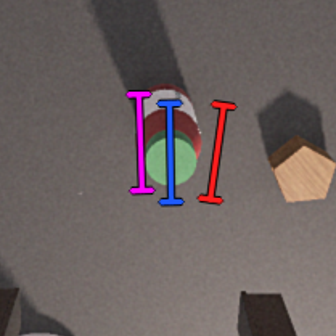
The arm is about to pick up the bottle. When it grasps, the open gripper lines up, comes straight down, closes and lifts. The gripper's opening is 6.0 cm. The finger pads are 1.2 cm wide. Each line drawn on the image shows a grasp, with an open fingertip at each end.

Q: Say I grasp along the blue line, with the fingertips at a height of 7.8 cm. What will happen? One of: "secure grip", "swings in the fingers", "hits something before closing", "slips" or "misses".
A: secure grip
